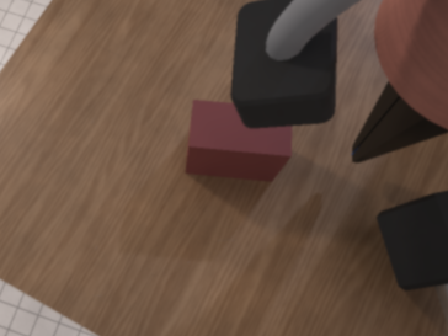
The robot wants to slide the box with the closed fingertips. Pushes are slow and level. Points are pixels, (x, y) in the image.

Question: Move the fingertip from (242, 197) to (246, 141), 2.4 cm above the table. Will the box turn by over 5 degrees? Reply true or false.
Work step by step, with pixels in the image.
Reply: In the image, it goes mostly up.
The center of mass is at (235, 143).
The push's line passes right of the center of mass.
Pushing up, right of the center of mass, turns it counterclockwise.
Answer: true
